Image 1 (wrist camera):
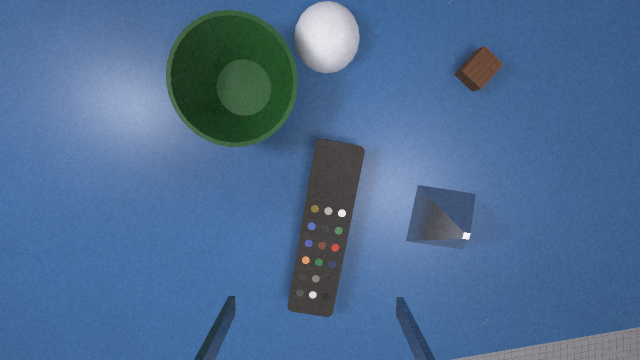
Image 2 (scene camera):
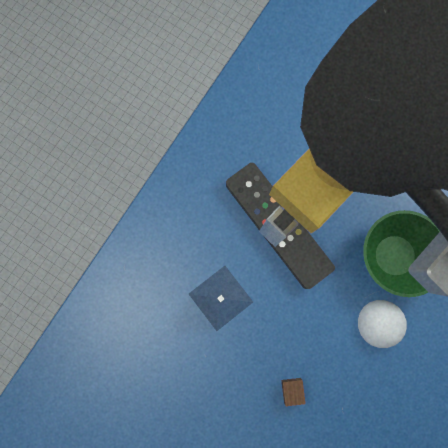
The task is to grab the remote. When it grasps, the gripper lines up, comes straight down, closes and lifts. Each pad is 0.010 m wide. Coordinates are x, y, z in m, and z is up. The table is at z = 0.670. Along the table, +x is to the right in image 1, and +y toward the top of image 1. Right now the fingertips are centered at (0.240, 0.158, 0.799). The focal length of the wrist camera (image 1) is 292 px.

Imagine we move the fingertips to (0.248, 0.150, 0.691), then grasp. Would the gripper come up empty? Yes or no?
Yes

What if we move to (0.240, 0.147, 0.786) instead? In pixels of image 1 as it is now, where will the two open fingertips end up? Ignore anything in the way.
(243, 307) and (388, 308)
